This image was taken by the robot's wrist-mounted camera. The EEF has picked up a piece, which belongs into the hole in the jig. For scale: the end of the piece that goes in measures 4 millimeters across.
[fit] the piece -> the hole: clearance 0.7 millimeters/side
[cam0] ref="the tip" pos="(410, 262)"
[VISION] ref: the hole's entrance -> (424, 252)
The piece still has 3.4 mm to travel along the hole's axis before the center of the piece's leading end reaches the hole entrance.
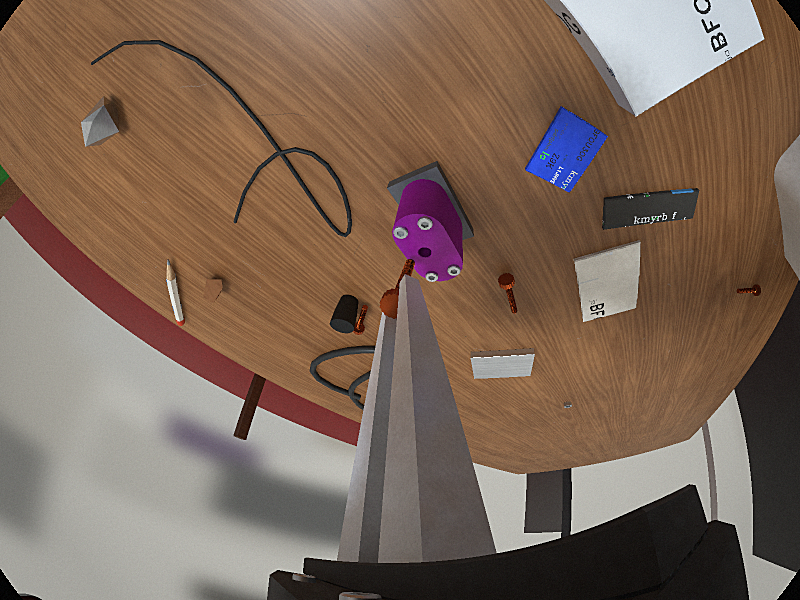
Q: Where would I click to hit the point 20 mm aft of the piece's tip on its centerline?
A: (401, 287)
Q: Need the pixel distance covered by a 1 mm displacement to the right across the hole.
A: 2.5
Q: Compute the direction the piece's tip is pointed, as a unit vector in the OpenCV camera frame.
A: [0.19, -0.54, 0.82]
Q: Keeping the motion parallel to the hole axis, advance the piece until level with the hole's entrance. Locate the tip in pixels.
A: (411, 257)
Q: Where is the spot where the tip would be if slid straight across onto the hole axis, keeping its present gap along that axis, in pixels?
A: (424, 258)
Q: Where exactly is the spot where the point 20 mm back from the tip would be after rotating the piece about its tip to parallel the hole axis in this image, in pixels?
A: (404, 301)
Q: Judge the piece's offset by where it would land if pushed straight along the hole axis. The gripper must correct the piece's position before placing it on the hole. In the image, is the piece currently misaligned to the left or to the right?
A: To the left
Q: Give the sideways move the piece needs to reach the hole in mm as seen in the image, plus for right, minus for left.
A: +5.3 mm
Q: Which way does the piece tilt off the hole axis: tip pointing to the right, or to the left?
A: Right
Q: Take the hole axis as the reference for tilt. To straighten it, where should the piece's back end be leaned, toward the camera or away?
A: It should be leaned away from the camera.
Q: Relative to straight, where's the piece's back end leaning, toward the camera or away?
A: It's leaning toward the camera.
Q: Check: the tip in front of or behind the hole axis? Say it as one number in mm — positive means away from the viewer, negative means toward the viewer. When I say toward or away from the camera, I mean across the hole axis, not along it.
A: 3.5
